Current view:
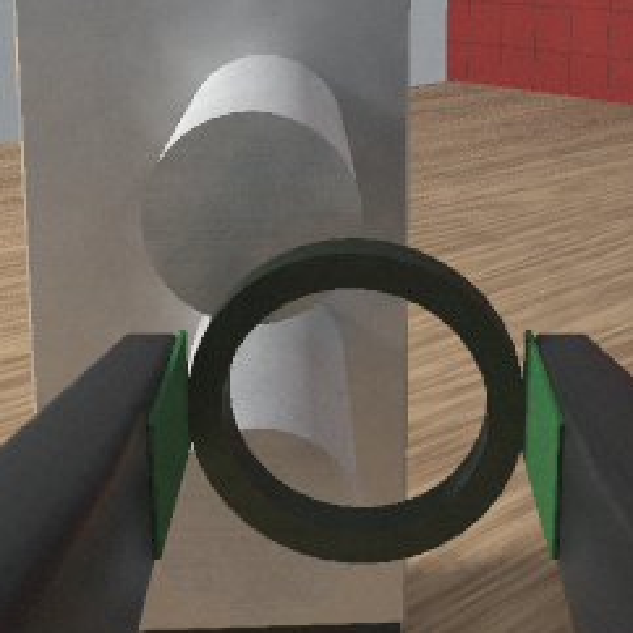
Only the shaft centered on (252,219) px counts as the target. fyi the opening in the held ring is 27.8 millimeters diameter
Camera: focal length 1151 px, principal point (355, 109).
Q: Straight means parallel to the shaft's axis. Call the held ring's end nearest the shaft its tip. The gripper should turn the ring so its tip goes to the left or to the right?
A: So the tip goes to the left.
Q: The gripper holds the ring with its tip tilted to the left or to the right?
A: The tip is tilted to the right.
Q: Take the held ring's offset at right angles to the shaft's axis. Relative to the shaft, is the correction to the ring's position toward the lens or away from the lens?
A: Toward the lens
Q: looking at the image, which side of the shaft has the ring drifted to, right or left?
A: right
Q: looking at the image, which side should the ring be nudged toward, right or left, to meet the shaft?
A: left
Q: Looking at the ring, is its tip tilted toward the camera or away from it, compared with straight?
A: toward
